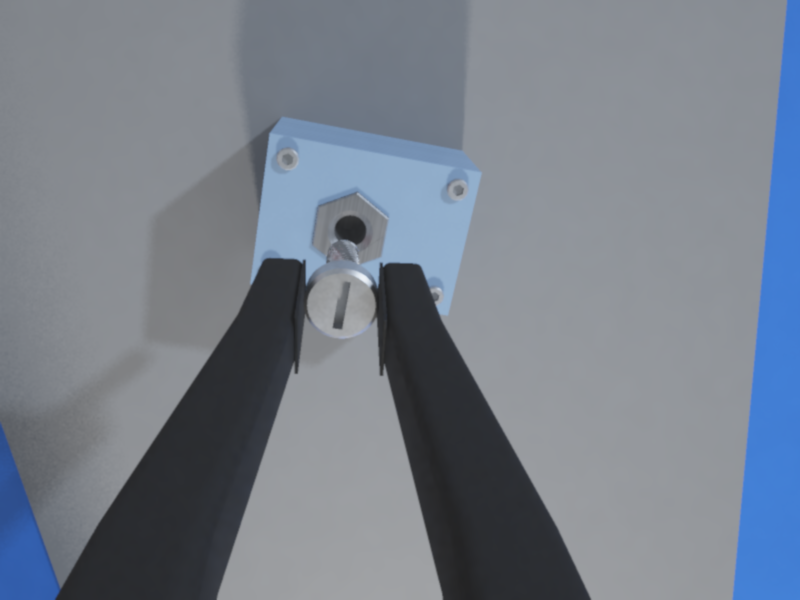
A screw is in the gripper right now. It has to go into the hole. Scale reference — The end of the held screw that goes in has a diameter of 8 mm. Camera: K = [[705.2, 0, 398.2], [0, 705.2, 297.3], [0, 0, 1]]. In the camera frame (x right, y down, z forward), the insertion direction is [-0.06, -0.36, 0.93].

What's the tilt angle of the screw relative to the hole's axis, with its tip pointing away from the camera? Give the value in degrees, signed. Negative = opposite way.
0
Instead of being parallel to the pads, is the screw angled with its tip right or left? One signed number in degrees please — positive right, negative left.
0
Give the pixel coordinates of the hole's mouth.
[350, 232]
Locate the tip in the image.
[343, 254]
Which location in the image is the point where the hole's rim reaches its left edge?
[334, 232]
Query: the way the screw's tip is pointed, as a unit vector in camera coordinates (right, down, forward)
[-0.06, -0.37, 0.93]
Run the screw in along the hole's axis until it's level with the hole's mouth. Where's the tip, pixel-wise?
[344, 230]
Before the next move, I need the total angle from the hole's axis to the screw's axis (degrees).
0°
